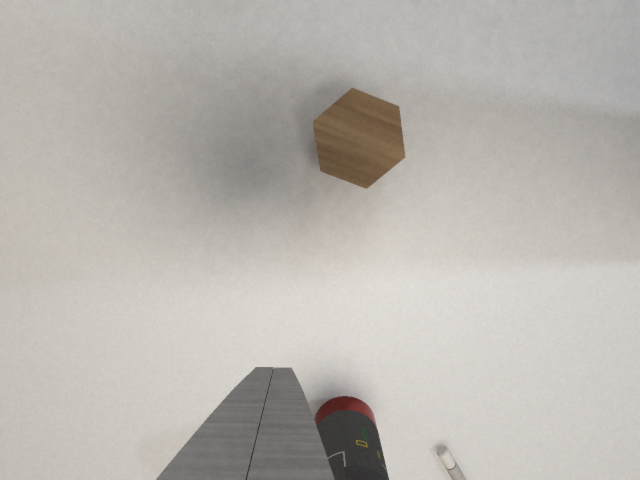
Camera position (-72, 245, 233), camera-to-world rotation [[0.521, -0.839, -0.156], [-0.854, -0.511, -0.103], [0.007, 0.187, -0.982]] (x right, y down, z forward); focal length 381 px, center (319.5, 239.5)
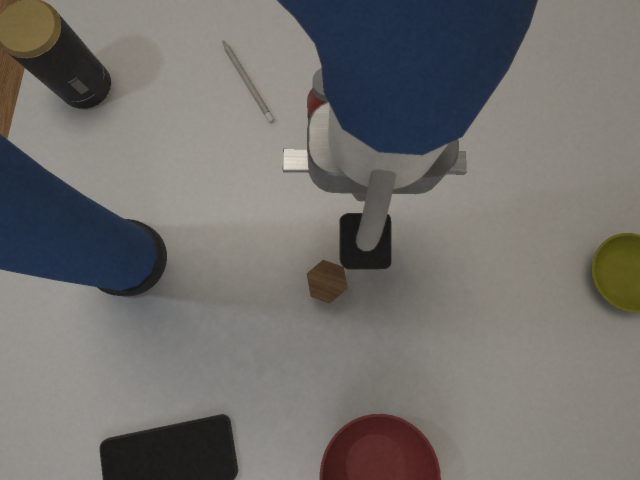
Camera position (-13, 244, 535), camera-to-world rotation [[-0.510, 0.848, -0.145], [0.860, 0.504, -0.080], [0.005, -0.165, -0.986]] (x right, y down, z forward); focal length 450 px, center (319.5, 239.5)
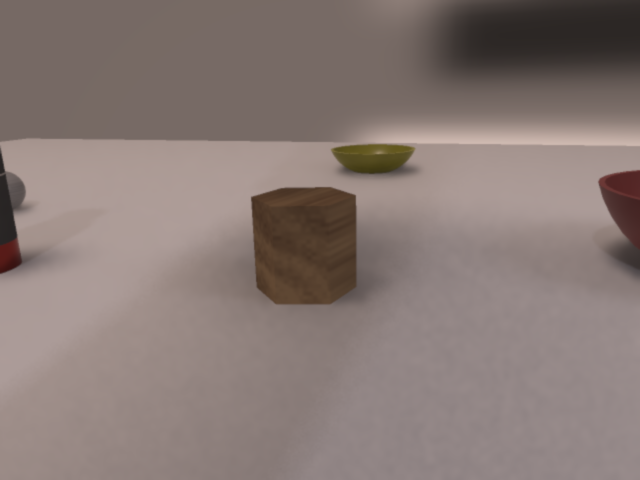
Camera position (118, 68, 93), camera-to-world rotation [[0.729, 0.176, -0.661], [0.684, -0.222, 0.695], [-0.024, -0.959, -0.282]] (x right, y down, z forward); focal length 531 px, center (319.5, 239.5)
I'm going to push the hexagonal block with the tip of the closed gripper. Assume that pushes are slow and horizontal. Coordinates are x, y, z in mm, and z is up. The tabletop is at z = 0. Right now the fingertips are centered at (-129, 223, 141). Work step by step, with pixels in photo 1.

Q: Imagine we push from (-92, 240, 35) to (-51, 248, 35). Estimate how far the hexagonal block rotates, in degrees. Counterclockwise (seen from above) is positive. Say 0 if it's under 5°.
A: Center of mass: (355, 142)
Path: (304, 204) to (332, 128)
Looking along the push, its line passes 14 mm left of the center of mass.
Pushing on the left turns it clockwise.
Answer: -45
